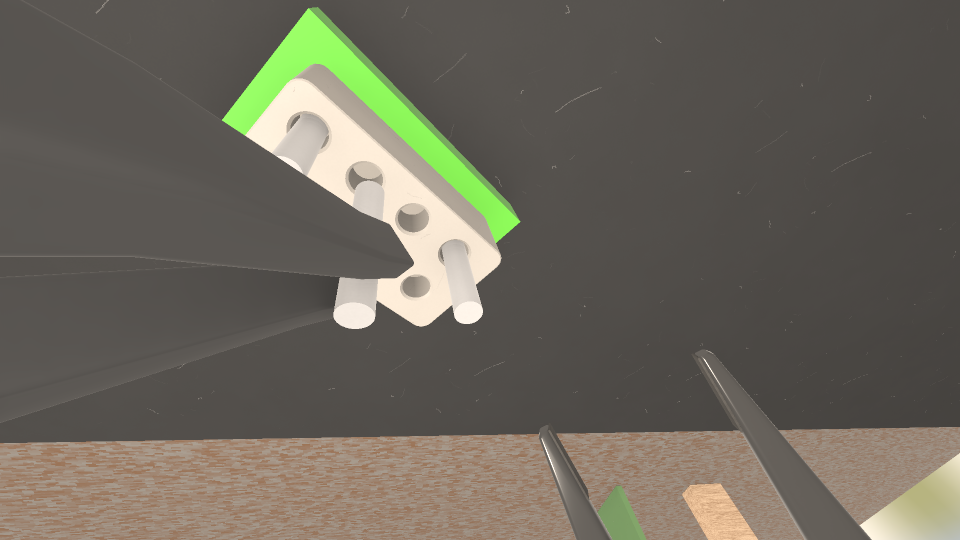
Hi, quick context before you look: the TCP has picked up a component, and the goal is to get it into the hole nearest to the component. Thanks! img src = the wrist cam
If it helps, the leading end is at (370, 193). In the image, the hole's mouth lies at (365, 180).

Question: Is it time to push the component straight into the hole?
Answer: Not yet. Swing the component's back end 10° toward the camera, pivoting on its leading end. Shift the component 2.2 mm left and 1.5 mm toward the camera. Then slide it straight in.

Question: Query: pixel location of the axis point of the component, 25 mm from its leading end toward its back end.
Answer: (364, 233)

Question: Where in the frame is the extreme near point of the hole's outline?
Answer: (368, 164)

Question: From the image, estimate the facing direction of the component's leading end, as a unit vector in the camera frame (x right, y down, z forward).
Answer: [-0.13, -0.68, 0.72]

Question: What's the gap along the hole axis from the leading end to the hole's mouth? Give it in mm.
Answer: 8.6 mm

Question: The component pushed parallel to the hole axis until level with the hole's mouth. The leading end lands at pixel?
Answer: (371, 184)

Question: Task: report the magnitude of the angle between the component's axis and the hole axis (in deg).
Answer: 10
